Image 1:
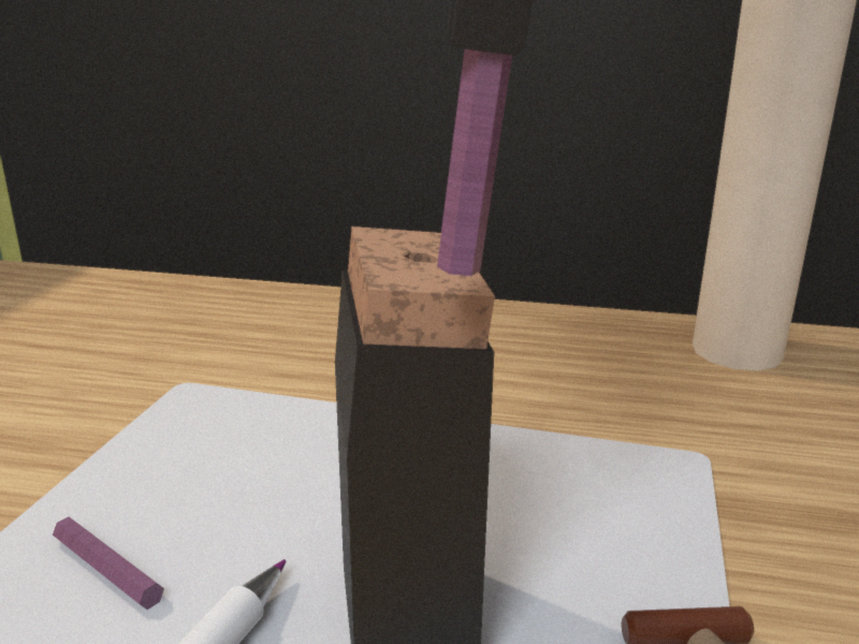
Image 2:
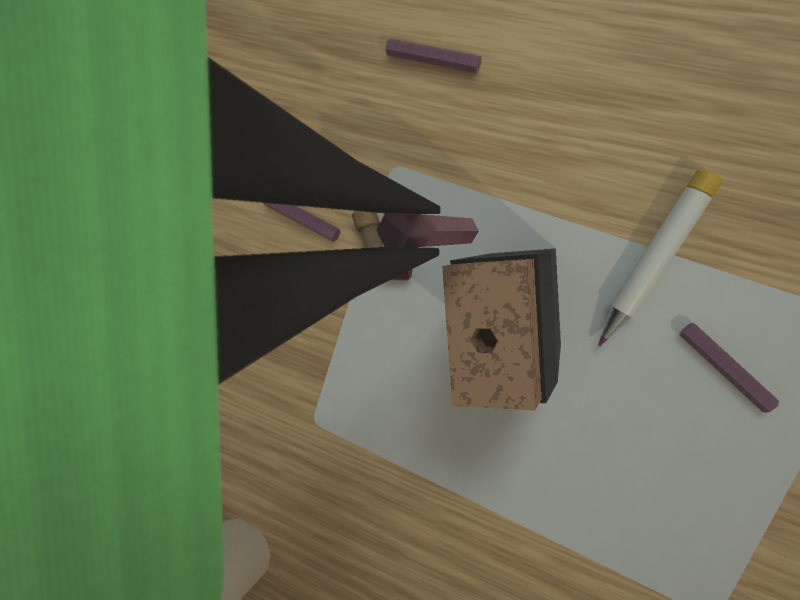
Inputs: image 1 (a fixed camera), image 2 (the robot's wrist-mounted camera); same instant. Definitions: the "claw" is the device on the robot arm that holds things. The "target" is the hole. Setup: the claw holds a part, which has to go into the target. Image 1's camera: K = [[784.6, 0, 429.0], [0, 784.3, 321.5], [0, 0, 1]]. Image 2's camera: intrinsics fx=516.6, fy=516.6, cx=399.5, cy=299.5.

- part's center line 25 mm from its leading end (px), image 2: (442, 230)
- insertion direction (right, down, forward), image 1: [-0.12, 0.92, 0.37]
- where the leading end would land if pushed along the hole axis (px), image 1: (452, 312)
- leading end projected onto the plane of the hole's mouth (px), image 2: (473, 231)
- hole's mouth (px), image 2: (483, 341)
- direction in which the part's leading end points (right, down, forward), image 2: [0.41, -0.12, 0.90]
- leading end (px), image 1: (458, 269)
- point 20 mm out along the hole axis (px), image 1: (429, 192)
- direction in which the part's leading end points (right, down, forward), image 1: [-0.12, 0.92, 0.37]

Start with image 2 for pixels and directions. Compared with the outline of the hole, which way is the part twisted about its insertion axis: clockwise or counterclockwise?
It's twisted clockwise.

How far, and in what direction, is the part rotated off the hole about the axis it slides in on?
6 degrees clockwise
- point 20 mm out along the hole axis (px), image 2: (468, 351)
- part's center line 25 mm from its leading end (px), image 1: (472, 168)
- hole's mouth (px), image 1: (421, 256)
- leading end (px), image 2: (465, 230)
